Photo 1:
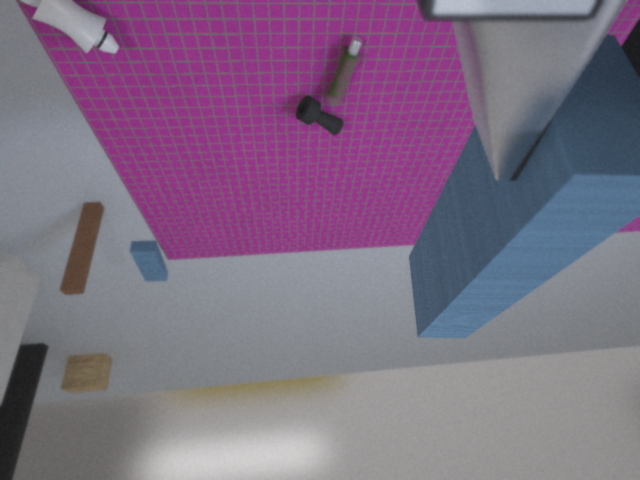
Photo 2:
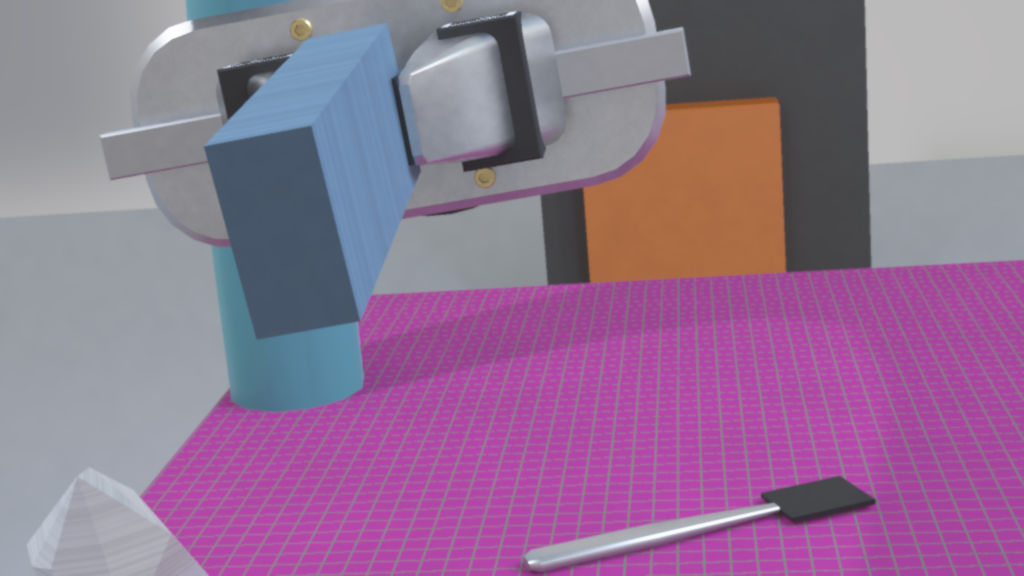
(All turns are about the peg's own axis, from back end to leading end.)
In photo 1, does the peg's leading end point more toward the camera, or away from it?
away

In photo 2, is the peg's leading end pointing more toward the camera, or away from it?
toward

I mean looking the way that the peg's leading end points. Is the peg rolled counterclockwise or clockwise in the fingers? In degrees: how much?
1° clockwise
